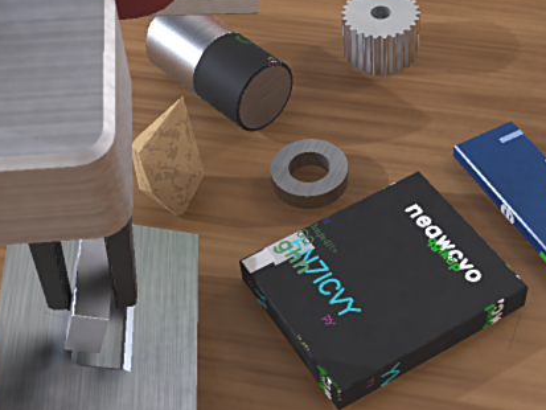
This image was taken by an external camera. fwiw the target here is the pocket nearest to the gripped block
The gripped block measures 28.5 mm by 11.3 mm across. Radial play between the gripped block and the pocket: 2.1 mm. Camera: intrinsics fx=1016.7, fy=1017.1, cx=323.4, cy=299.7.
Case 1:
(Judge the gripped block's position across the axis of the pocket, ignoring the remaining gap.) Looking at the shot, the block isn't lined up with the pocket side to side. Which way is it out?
Left
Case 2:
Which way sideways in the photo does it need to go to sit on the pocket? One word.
right
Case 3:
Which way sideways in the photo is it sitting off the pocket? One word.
left
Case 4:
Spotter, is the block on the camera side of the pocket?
Yes
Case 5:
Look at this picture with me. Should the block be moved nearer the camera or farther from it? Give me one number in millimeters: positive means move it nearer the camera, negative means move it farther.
-1 mm
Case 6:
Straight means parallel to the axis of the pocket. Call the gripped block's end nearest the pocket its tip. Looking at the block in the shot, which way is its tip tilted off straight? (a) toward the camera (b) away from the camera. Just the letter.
b
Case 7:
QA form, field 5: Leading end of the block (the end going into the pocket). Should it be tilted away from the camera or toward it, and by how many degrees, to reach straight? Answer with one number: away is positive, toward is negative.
-6.9°
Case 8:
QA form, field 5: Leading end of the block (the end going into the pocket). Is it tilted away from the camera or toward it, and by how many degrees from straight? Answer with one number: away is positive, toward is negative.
6.9°
